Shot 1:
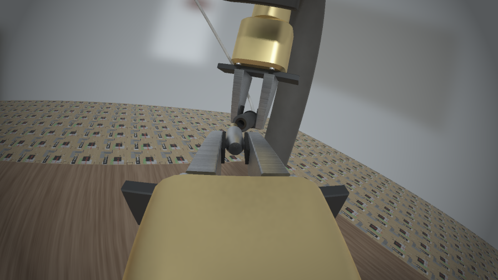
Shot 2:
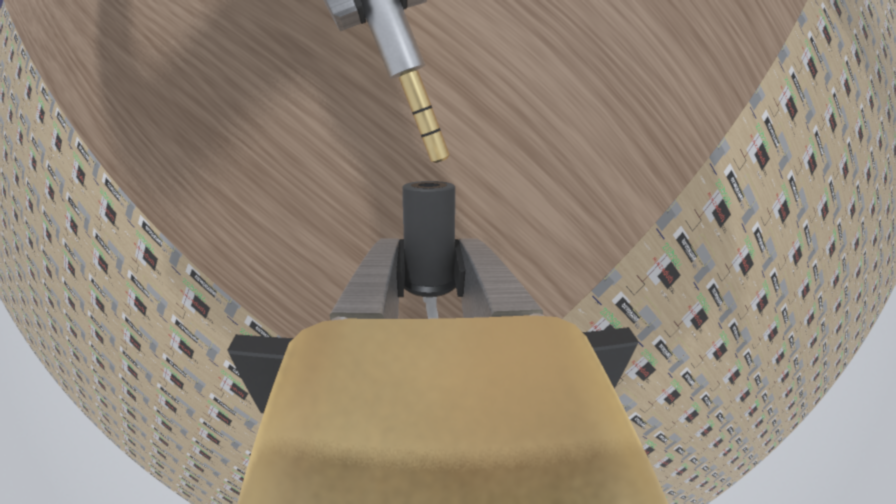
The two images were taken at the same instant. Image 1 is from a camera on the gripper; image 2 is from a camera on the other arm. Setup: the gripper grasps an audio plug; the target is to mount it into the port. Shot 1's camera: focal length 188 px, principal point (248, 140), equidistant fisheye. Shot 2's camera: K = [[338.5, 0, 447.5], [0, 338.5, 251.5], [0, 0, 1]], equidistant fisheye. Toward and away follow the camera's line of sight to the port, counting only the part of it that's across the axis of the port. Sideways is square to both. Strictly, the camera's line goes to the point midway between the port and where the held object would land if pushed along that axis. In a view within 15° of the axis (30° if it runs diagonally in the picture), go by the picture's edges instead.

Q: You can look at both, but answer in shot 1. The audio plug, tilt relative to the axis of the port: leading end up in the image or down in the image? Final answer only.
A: up
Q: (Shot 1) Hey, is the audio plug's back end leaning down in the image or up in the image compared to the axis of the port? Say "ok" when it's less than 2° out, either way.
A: down
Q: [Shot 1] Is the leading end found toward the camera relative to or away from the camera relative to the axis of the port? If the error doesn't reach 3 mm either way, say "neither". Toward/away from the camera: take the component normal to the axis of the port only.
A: away
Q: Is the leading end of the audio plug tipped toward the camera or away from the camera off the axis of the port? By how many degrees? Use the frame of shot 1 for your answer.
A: away, 18°
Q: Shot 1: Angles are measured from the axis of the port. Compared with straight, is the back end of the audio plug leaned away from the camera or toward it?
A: Toward the camera
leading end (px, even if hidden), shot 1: (233, 126)
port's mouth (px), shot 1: (240, 123)
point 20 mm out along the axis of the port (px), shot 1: (233, 127)
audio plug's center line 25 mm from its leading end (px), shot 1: (234, 132)
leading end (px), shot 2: (441, 160)
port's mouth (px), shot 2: (428, 185)
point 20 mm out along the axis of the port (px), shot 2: (429, 120)
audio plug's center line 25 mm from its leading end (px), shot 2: (413, 86)
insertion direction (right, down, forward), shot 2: [-0.01, 0.93, 0.36]
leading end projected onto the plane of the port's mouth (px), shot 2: (441, 183)
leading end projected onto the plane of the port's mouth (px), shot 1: (236, 125)
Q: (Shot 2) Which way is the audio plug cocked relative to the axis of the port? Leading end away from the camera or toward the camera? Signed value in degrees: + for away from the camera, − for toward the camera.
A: 3
